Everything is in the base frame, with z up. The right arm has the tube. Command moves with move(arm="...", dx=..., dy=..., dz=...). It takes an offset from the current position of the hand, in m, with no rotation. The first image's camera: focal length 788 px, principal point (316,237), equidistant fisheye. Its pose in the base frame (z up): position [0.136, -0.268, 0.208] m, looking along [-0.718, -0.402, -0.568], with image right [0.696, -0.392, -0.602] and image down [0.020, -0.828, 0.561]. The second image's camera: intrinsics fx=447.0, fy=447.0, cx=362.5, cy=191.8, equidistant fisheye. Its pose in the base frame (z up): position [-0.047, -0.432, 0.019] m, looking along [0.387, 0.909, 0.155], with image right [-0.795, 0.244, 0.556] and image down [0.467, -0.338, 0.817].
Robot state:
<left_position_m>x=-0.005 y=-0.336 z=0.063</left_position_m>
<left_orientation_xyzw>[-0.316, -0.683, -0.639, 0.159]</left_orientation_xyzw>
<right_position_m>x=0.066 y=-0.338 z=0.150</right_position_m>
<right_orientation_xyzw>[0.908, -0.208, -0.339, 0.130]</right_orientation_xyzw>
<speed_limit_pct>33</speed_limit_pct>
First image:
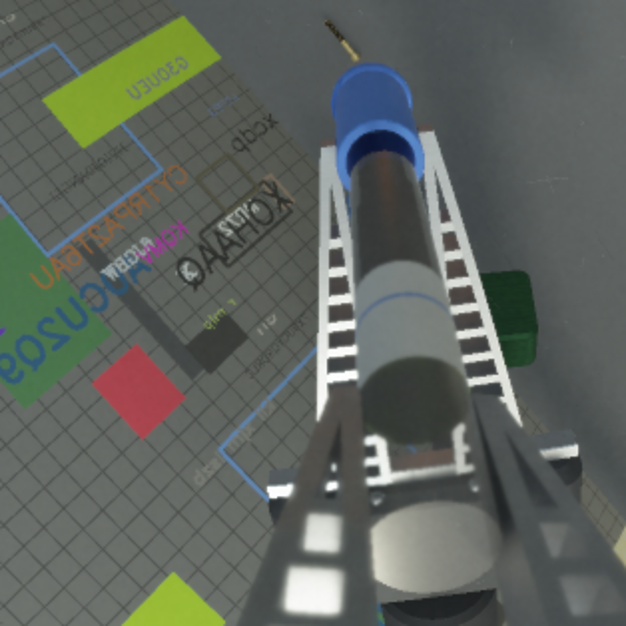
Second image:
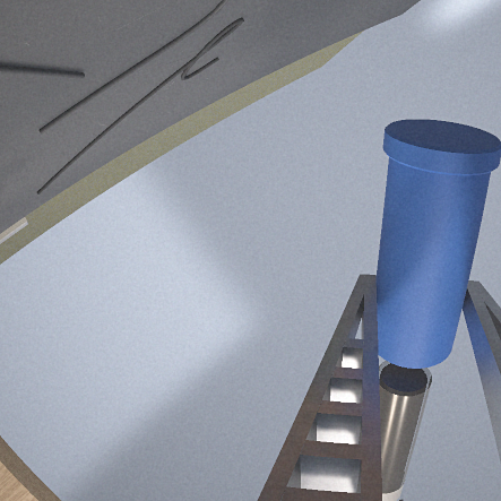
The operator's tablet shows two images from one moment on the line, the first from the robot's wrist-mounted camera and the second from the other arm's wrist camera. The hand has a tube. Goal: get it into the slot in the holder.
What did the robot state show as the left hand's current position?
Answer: x=-0.005 y=-0.336 z=0.063
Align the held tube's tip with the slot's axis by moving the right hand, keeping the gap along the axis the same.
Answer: move(arm="right", dx=0.000, dy=0.000, dz=0.000)
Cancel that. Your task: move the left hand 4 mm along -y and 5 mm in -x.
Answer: move(arm="left", dx=-0.005, dy=-0.004, dz=0.000)
